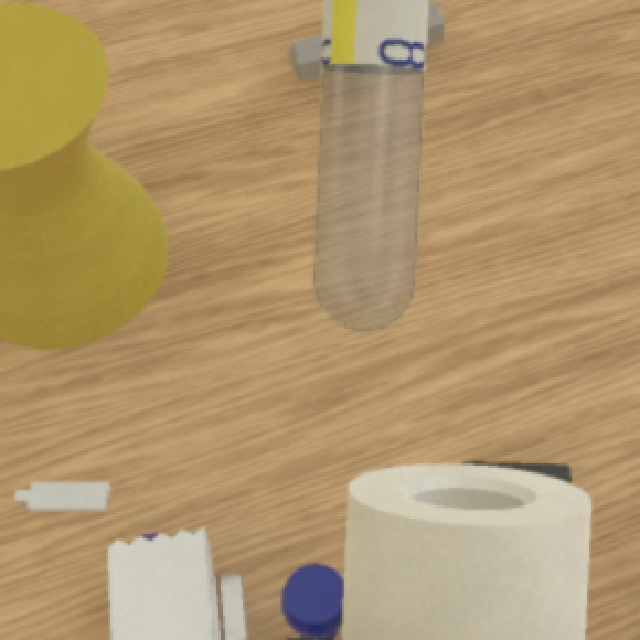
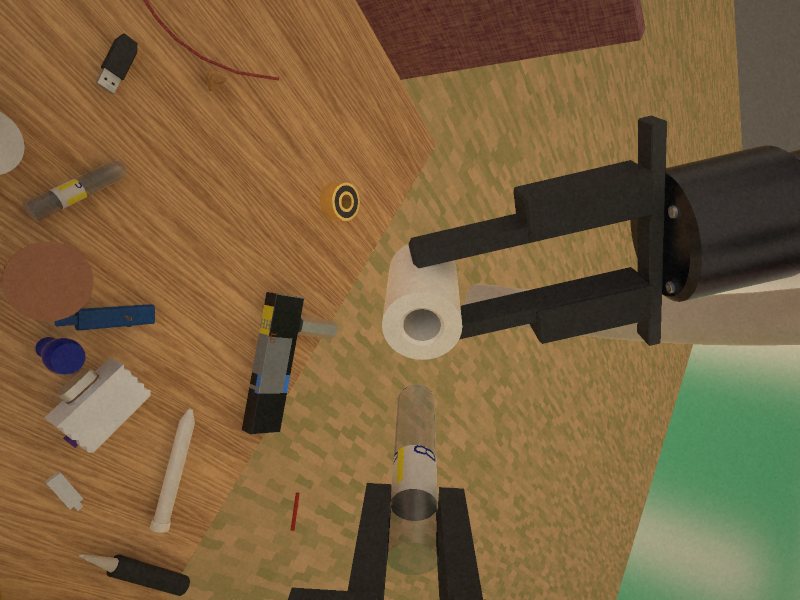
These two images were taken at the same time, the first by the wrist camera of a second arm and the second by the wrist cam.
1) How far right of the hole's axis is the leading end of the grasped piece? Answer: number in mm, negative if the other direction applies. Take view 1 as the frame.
-15
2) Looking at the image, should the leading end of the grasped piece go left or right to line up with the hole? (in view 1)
Right
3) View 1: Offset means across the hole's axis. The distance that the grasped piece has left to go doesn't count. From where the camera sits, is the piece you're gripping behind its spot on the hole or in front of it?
Behind
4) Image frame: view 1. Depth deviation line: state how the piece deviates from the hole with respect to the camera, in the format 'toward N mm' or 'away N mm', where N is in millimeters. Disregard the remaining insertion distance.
away 5 mm
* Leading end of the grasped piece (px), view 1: [362, 330]
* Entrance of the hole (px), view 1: [469, 492]
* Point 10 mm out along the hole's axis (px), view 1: [472, 414]
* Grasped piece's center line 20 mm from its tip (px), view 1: [368, 179]
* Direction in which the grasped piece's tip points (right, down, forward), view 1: [-0.04, 1.00, 0.04]
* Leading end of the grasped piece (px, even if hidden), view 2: [416, 390]
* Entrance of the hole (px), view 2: [422, 327]
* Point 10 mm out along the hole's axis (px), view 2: [421, 341]
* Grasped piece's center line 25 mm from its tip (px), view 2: [415, 439]
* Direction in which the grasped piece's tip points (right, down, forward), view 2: [0.04, -0.50, 0.86]
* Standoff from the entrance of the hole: 20 mm
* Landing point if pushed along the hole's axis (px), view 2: [417, 359]
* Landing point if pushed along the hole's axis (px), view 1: [356, 477]
